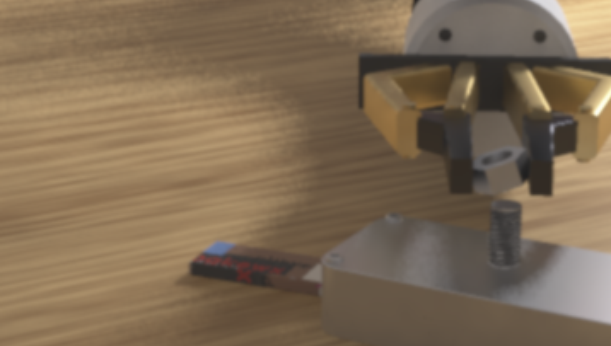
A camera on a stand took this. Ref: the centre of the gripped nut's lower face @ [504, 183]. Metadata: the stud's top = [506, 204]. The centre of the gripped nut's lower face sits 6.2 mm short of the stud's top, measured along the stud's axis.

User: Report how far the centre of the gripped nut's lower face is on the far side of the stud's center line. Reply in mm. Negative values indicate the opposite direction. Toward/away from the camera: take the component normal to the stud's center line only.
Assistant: +1.6
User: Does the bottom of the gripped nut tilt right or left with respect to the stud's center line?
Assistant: right
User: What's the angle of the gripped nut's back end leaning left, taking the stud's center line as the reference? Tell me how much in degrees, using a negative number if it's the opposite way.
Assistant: +19
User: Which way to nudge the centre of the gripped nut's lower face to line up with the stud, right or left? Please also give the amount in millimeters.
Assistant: 0.8 mm right
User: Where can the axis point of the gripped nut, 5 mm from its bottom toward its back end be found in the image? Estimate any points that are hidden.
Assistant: [499, 168]
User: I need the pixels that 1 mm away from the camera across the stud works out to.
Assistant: 1.1
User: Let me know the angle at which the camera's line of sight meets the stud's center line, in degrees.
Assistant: 71
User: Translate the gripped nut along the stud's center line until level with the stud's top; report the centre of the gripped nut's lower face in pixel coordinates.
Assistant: [504, 202]
